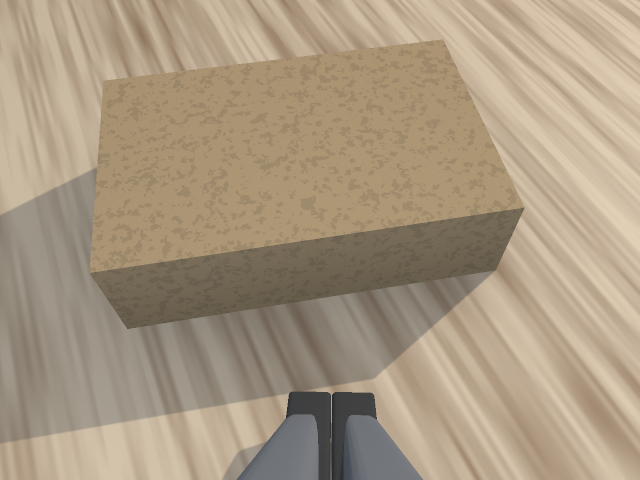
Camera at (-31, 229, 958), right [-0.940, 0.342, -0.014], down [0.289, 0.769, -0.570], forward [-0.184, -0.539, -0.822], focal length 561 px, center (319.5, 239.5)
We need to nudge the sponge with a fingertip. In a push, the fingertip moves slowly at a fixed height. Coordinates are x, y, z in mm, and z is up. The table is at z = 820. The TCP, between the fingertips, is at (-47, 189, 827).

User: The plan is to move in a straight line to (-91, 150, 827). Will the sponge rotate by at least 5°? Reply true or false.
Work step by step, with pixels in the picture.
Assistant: The push goes from (331, 404) to (429, 227).
In the picture, it goes mostly up.
The center of mass is at (296, 173). Projected to the push's height, it's at (297, 190).
The push's line passes right of the center of mass.
Pushing up, right of the center of mass, turns it counterclockwise.
Answer: true

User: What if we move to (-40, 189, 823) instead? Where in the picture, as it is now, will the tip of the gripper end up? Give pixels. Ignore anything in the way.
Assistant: (305, 418)

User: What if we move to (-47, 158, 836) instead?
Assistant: (289, 280)
